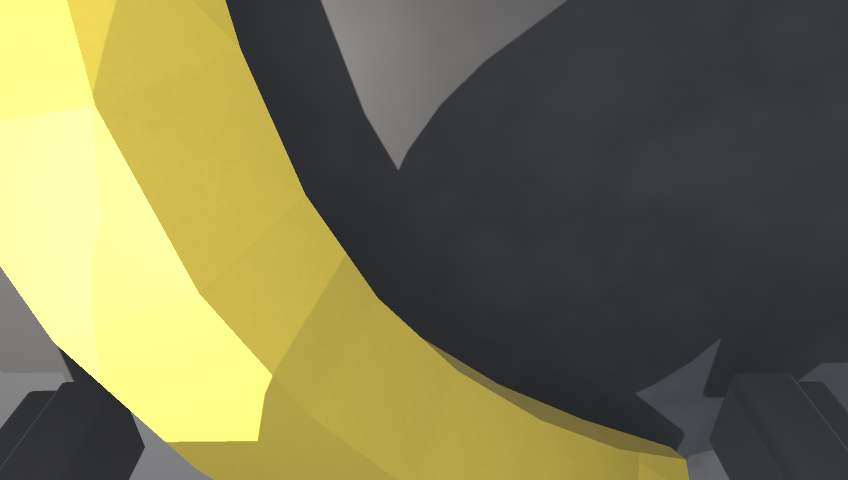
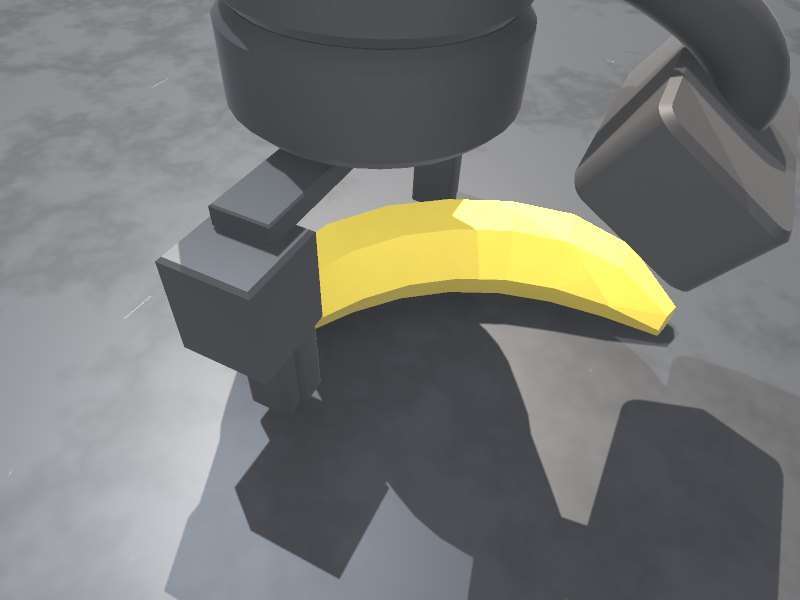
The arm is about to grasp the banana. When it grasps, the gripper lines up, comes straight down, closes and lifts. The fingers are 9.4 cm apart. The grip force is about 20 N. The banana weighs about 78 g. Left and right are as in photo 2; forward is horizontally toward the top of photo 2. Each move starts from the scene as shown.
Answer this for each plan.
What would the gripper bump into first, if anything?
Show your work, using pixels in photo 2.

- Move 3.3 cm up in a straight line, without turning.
Path of the gripper's tip: [373, 276] to [374, 197]
Height above the table: 0.7 cm to 4.0 cm
Nothing is in the way.
Answer: Nothing

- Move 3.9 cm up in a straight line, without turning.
Path of the gripper's tip: [373, 276] to [374, 182]
Height above the table: 0.7 cm to 4.6 cm
Nothing is in the way.
Answer: Nothing

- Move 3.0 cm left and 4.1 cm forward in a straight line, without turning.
Path of the gripper's tip: [373, 276] to [301, 203]
Height above the table: 0.7 cm to 0.7 cm
After 0.9 cm, a finger hits the banana at [262, 343].
Answer: The banana
